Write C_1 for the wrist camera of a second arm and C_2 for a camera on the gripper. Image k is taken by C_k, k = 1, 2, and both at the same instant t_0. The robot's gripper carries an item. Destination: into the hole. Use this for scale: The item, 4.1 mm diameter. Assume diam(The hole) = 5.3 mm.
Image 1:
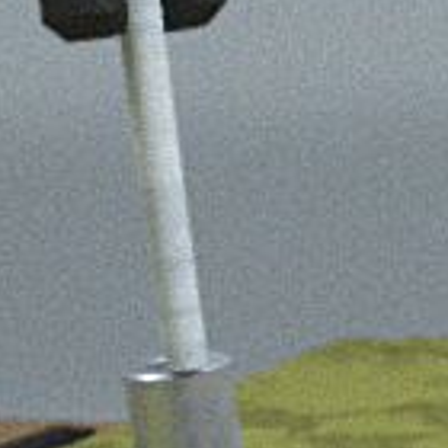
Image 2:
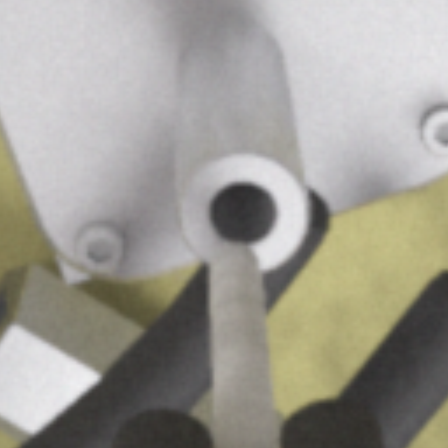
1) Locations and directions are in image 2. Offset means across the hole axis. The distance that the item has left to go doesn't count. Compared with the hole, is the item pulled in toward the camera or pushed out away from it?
Pushed out
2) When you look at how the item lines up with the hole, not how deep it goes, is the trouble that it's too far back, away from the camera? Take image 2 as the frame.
Yes
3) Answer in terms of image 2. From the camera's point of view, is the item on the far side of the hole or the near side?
The far side
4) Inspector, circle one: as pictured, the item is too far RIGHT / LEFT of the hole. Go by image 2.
Left
